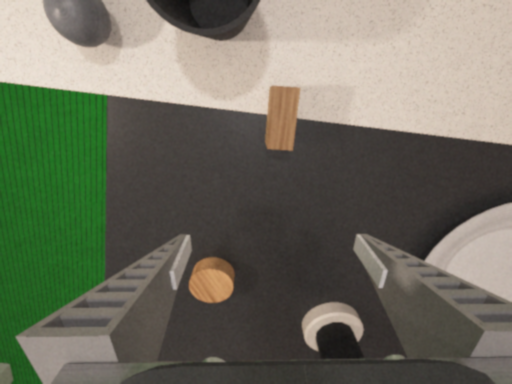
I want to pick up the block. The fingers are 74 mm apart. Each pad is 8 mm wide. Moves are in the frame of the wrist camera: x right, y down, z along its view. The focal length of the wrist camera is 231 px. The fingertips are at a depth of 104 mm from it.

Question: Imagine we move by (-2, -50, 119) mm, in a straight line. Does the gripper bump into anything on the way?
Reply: No.
